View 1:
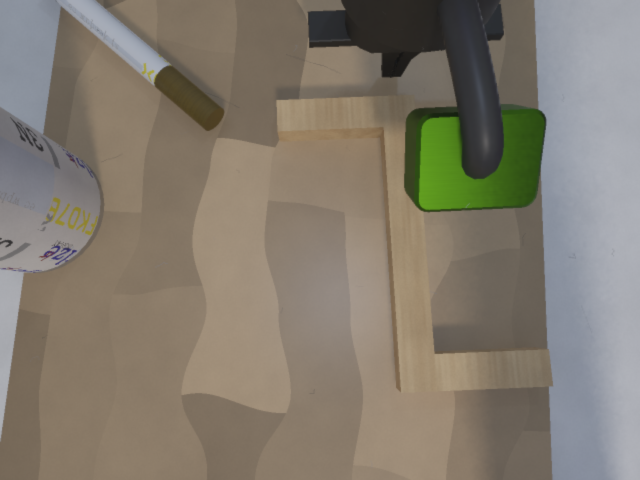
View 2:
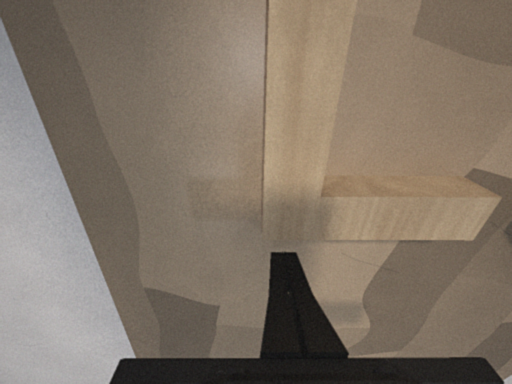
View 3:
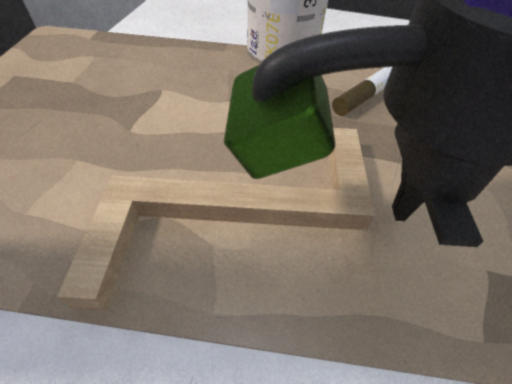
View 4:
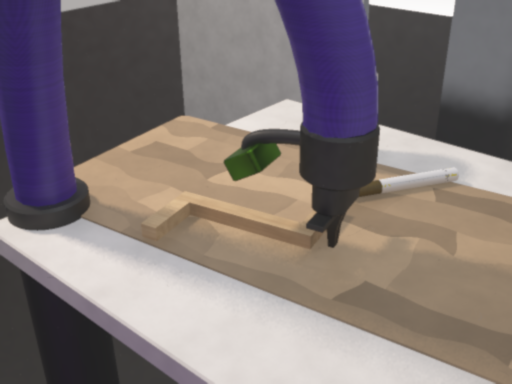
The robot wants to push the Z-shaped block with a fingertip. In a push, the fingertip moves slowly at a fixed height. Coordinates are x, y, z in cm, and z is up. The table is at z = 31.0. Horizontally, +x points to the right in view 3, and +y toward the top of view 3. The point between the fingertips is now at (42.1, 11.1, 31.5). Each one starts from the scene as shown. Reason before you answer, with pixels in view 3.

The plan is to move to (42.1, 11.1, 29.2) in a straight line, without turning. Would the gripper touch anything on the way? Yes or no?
Path of the gripper's tip: (397, 214) to (385, 234)
Height above the table: 0.5 cm to -1.8 cm
After 0.6 cm, a finger hits the table at (399, 218).
Answer: Yes

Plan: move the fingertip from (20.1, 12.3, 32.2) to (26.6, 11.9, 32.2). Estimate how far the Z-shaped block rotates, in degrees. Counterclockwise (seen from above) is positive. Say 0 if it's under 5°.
Center of mass: (238, 202)
Path: (48, 186) to (150, 192)
Looking along the push, its line passes 0.1 cm left of the center of mass.
That leaves almost no lever to turn it.
Answer: 0
